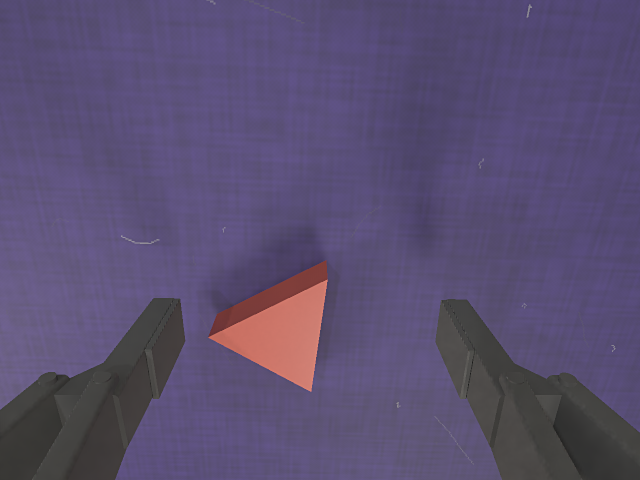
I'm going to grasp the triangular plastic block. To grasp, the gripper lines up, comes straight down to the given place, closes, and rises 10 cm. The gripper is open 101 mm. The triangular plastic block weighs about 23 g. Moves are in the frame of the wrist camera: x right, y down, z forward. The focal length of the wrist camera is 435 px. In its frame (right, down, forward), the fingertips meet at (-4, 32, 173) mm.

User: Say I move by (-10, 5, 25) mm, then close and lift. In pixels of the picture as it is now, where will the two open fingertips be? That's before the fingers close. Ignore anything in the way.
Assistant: (178, 320) and (401, 320)

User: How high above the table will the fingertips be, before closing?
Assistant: 7 mm

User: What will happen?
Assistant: It's held firmly, and lifts cleanly.
